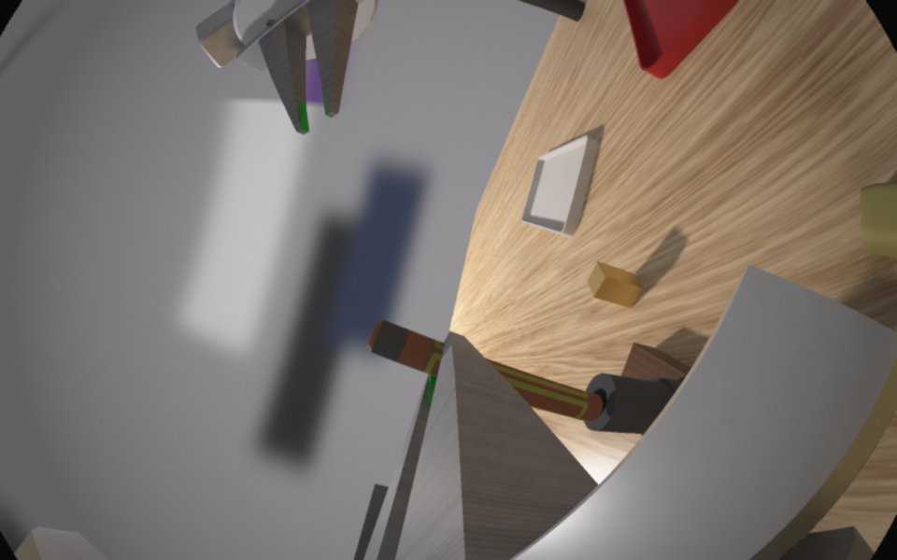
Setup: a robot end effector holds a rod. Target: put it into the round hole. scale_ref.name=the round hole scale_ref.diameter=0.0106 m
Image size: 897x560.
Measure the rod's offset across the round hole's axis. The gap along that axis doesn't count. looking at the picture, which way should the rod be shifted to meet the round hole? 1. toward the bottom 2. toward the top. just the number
2
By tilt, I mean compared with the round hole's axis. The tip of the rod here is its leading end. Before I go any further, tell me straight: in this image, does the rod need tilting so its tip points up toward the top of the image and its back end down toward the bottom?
Yes
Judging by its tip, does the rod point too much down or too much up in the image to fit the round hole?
down
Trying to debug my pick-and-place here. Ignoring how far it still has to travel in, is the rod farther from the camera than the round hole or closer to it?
Closer
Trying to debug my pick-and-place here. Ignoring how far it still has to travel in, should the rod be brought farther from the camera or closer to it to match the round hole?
Farther
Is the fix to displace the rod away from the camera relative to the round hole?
Yes
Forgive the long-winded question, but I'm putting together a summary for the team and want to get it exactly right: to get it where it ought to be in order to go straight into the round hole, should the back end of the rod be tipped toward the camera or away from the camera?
Away
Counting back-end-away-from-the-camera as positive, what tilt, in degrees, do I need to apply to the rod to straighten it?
6 degrees
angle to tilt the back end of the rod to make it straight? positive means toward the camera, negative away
-6°
